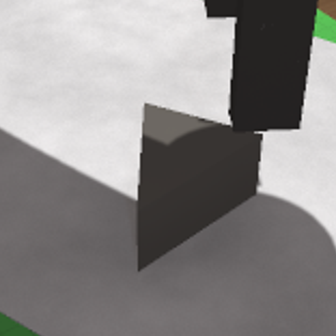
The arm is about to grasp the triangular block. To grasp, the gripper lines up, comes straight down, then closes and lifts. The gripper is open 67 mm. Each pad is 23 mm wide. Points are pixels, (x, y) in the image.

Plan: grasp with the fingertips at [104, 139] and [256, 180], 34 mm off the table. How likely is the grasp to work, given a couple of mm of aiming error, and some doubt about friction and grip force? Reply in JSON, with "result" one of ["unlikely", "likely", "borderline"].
{"result": "borderline"}
